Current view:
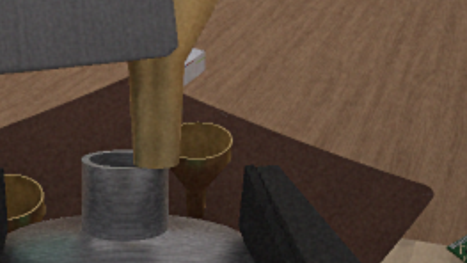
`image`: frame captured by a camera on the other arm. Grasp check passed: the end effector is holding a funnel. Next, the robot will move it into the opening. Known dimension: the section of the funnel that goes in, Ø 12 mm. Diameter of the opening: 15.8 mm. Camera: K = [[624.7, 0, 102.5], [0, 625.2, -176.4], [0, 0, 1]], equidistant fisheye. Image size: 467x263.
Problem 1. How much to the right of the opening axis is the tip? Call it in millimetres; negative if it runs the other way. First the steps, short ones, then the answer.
Tip at (156, 163), opening at (125, 159)
Gap along the axis ≈ 0.2 mm
Pushed straight in, it lands at (156, 164)
Its miss has a component of 31.3 px to the right
Scale that way ≈ 4.65 px/mm
Offset = 31.3 / 4.65 = 6.7 mm
So: +6.7
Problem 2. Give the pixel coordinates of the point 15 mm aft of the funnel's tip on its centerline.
(156, 96)
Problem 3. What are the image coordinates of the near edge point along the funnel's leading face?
(156, 168)
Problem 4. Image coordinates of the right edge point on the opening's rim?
(161, 158)
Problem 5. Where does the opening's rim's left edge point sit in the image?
(89, 158)
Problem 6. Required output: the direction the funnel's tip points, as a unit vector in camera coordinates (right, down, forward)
[0.00, 0.95, -0.30]
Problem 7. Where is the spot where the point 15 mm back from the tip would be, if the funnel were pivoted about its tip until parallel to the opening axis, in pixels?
(156, 96)
